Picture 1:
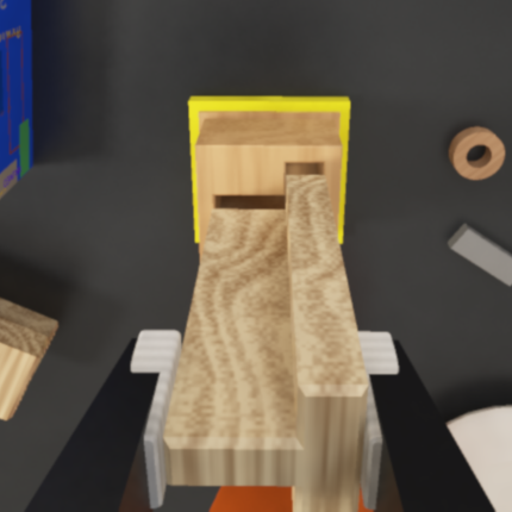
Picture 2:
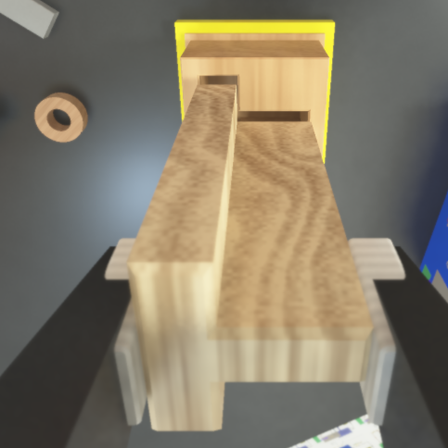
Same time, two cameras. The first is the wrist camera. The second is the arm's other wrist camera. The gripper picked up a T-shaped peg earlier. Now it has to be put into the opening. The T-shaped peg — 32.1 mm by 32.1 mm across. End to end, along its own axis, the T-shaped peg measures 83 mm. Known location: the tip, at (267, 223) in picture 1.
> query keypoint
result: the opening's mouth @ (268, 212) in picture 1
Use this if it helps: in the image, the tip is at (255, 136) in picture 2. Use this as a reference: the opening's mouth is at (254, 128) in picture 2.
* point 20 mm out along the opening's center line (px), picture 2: (254, 155)
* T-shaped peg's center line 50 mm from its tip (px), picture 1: (265, 335)
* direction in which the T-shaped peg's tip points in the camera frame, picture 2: [0.00, -0.46, 0.89]
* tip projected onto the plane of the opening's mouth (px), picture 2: (255, 128)
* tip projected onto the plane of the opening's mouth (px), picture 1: (268, 212)
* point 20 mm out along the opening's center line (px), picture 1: (267, 245)
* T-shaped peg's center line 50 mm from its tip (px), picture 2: (255, 231)
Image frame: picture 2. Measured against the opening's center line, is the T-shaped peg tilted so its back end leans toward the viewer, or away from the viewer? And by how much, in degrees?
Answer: 0°
